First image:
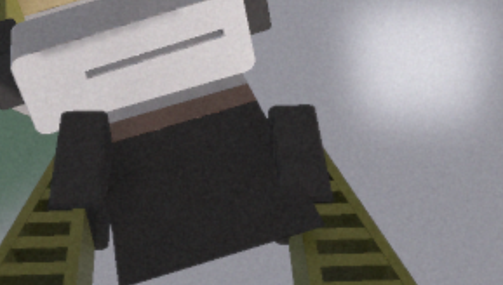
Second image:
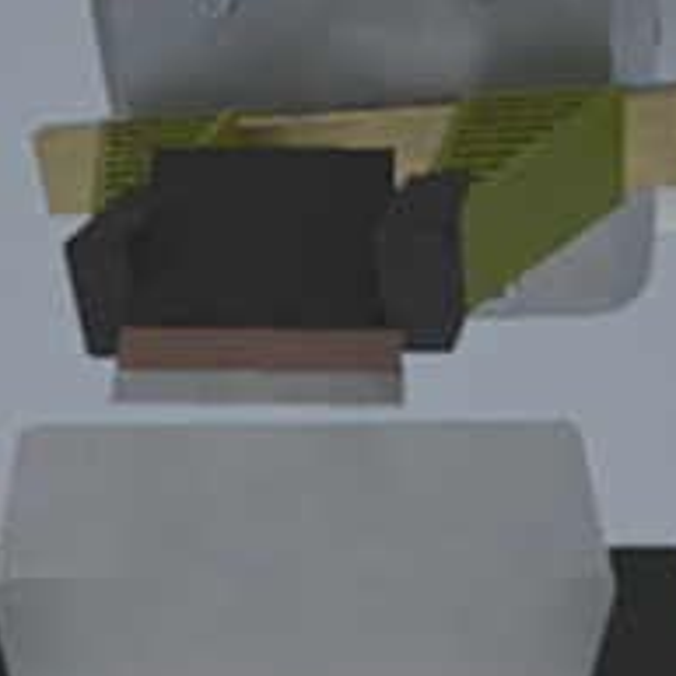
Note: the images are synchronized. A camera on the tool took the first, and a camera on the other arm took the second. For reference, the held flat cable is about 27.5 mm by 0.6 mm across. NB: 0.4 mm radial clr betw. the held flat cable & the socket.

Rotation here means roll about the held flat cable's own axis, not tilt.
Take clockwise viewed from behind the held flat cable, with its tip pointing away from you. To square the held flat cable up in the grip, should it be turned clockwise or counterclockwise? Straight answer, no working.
clockwise
